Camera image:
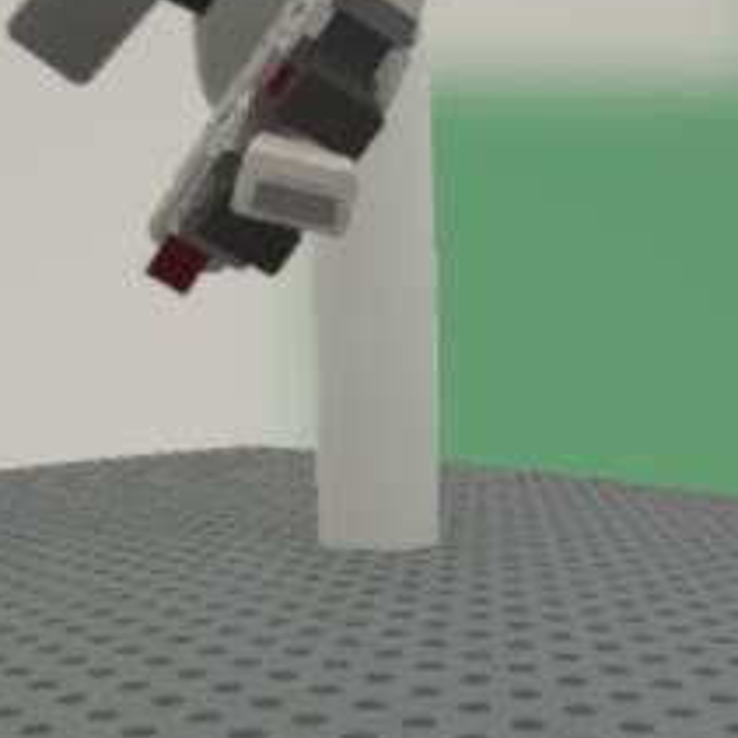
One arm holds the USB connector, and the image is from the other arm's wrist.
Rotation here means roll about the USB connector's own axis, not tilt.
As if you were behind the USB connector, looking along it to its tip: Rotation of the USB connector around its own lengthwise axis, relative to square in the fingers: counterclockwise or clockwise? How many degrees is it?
19.4° clockwise
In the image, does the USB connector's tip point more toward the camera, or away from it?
Toward
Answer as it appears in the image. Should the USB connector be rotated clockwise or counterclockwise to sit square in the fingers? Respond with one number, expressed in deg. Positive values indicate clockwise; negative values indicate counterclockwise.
+19.4
